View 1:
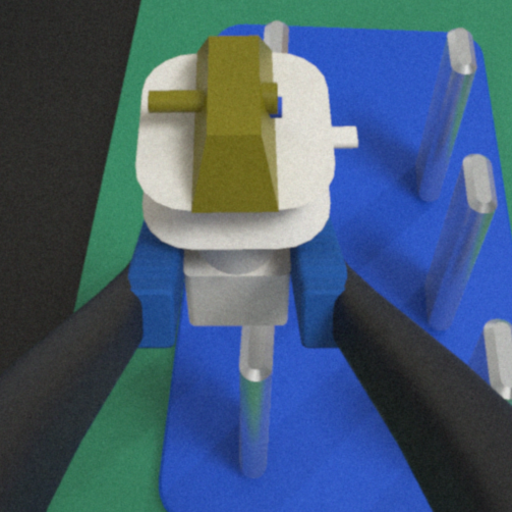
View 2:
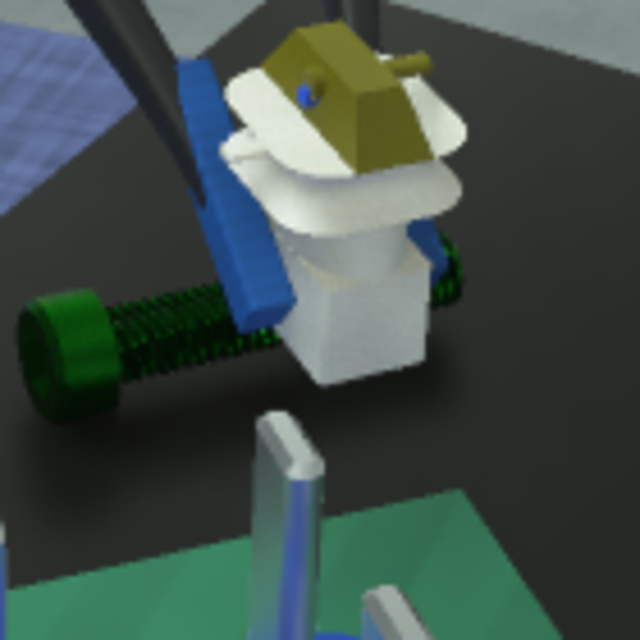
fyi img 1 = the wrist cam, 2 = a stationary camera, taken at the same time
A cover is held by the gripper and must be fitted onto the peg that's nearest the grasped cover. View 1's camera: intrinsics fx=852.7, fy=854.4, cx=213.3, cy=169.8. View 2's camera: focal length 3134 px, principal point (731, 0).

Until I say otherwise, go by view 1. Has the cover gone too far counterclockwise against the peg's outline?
Yes
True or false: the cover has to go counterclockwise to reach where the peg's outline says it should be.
False.
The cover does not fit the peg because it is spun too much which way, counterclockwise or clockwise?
counterclockwise
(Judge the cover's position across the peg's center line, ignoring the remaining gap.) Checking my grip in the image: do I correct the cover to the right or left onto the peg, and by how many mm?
Right, 4.1 mm
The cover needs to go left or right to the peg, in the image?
Right
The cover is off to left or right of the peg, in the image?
Left
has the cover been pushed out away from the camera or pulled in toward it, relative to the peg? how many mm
pushed out away from the camera, 4.3 mm
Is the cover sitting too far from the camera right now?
Yes
